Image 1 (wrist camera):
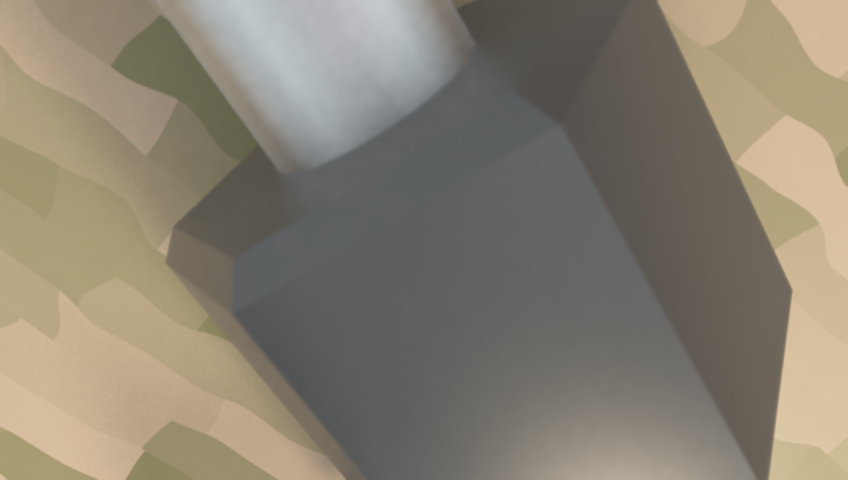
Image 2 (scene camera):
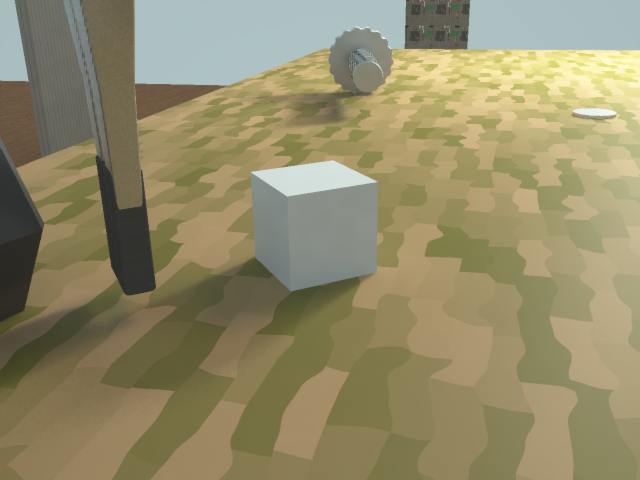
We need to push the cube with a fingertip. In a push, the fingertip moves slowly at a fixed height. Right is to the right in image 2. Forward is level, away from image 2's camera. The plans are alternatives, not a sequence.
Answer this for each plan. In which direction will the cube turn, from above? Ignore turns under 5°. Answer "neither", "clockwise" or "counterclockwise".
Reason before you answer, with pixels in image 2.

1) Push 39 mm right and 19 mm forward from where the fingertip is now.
Center of mass: [313, 221]
Path: [133, 278] to [282, 249]
Looking along the push, its line passes 1 mm left of the center of mass.
That leaves almost no lever to turn it.
Answer: neither

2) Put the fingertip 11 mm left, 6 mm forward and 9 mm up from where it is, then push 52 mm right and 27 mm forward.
Center of mass: [313, 221]
Path: [94, 239] to [291, 205]
Looking along the push, its line passes 12 mm left of the center of mass.
Pushing on the left turns it clockwise.
Answer: clockwise

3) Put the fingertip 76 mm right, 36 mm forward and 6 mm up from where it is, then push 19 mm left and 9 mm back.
Center of mass: [313, 221]
Path: [402, 209] to [341, 220]
The line of the push goes through the center of mass.
That leaves almost no lever to turn it.
Answer: neither

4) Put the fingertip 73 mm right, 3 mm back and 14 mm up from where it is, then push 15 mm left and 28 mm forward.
Center of mass: [313, 221]
Path: [408, 228] to [346, 196]
Looking along the push, its line passes 10 mm right of the center of mass.
Pushing on the right turns it counterclockwise.
Answer: counterclockwise

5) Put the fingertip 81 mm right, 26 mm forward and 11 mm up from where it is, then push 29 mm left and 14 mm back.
Center of mass: [313, 221]
Path: [423, 204] to [328, 221]
Looking along the push, its line passes 11 mm left of the center of mass.
Pushing on the left turns it clockwise.
Answer: clockwise
